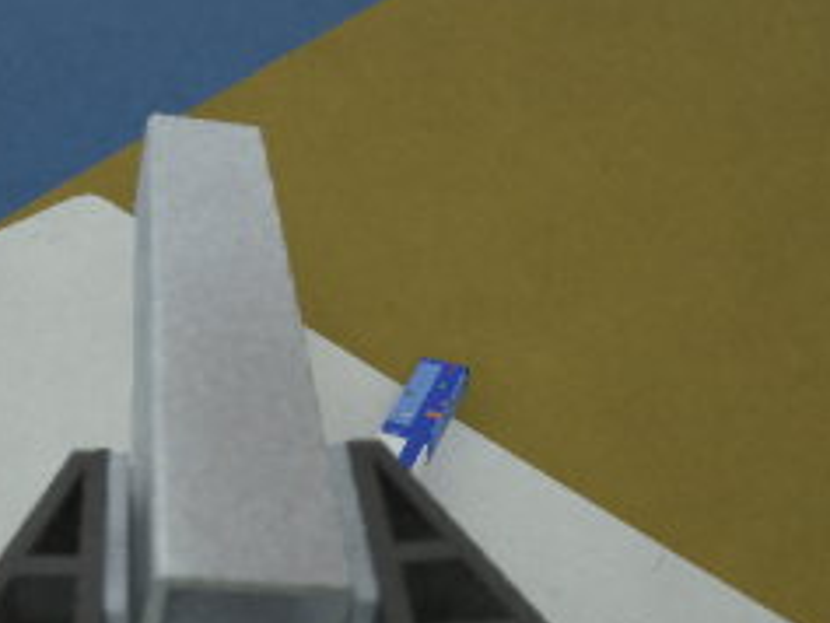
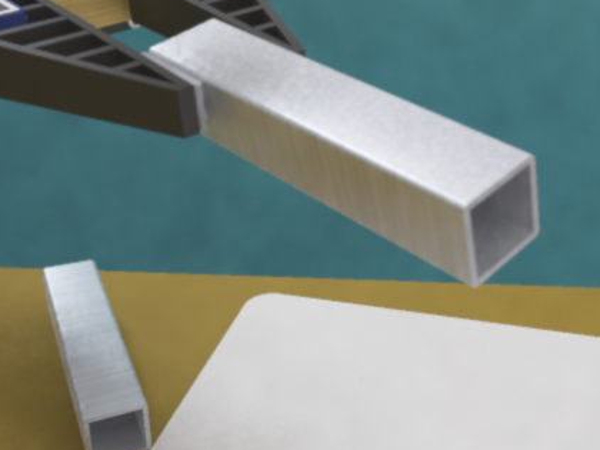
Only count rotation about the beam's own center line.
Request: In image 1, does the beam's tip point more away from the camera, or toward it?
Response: away
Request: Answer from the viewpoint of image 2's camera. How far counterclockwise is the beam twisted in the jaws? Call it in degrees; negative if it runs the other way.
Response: 10
